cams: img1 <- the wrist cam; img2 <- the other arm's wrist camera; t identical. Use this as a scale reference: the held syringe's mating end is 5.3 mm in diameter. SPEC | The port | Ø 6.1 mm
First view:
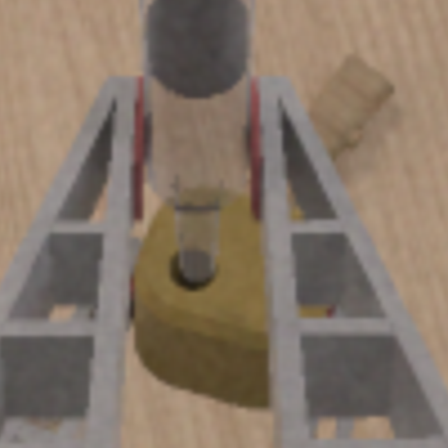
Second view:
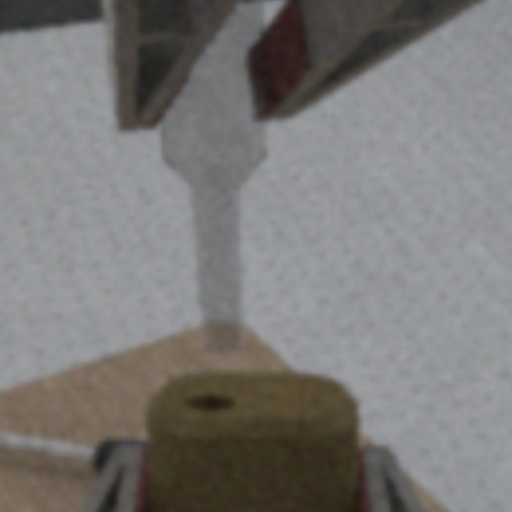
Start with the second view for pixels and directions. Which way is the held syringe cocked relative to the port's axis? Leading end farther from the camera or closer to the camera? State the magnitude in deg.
farther, 0.6°

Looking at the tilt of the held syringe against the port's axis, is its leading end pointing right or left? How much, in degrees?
right, 1.7°

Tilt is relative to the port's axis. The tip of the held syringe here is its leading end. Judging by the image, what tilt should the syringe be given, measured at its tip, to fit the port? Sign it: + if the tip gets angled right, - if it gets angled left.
-1.7°

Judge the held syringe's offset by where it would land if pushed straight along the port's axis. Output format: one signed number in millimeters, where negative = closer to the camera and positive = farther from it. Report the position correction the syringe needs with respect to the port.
3.4

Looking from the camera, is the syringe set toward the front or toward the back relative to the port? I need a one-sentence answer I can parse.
It is set toward the front.

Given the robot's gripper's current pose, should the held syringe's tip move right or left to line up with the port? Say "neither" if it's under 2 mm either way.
neither
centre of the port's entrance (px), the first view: [192, 269]
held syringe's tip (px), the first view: [197, 265]
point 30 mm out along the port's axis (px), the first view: [200, 132]
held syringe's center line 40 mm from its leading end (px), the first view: [197, 63]
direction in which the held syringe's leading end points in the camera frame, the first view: [-0.02, 0.58, 0.82]
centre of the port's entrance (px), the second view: [210, 402]
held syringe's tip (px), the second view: [222, 348]
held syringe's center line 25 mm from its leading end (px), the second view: [212, 114]
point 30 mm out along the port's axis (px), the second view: [207, 132]
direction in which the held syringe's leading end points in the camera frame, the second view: [0.03, 0.93, 0.38]
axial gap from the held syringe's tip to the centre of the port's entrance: 7.3 mm
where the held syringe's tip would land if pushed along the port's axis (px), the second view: [222, 412]
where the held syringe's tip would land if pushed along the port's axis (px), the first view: [195, 295]
